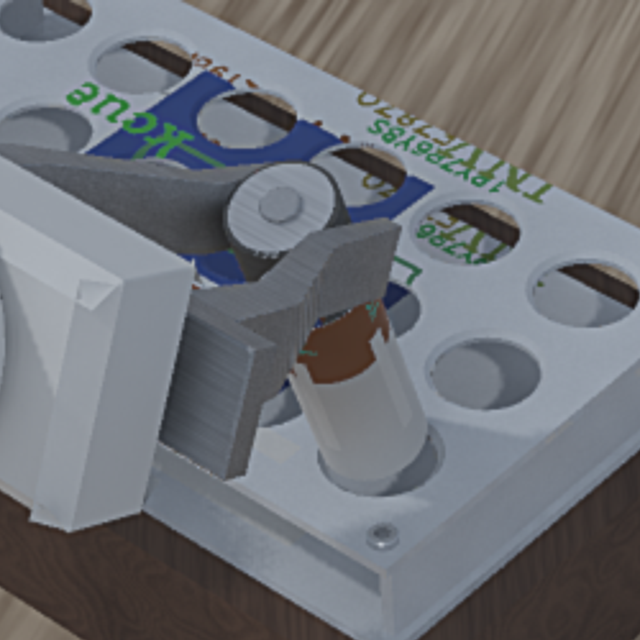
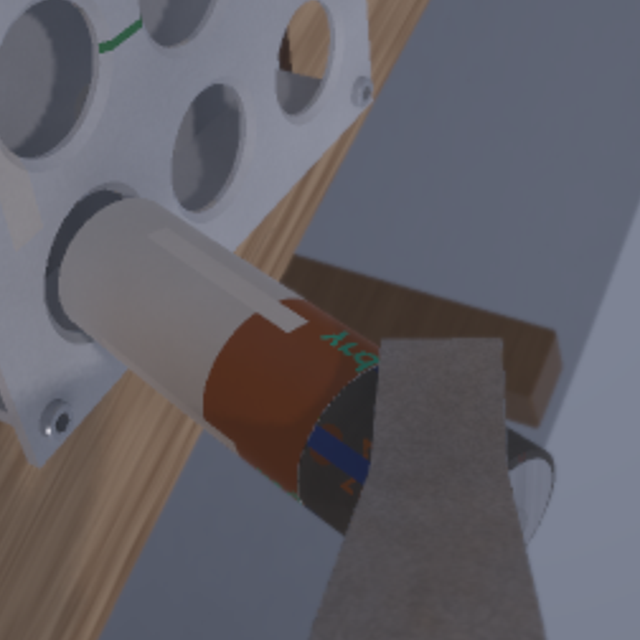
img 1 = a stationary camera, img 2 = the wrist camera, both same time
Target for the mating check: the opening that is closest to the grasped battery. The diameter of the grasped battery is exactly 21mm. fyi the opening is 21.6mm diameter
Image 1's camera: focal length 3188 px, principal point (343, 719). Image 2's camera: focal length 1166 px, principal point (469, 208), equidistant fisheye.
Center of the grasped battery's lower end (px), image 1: (373, 435)
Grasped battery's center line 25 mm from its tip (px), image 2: (229, 346)
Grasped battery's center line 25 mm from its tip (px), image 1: (342, 359)
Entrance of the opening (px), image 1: (381, 453)
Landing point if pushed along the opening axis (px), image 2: (96, 257)

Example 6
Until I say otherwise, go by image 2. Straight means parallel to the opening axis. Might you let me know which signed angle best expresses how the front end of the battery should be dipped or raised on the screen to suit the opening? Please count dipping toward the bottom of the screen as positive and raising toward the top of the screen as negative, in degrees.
+12.7°

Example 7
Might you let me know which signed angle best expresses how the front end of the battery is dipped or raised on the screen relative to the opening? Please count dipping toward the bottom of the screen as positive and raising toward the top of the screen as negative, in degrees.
-12.7°

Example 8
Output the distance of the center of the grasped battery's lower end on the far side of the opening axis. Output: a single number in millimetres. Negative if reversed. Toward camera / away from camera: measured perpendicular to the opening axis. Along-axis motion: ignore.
-1.3

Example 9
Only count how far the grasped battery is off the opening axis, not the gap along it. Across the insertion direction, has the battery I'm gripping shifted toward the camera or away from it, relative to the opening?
It has shifted toward the camera.
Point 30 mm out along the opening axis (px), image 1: (374, 332)
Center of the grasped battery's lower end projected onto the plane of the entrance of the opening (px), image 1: (374, 450)
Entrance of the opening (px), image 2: (99, 263)

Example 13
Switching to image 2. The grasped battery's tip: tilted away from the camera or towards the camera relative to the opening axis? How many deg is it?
10.9 degrees away
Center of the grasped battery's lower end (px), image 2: (117, 264)
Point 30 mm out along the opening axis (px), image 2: (273, 322)

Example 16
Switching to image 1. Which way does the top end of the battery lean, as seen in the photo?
Left

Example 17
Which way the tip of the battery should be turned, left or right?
It should be turned to the left.
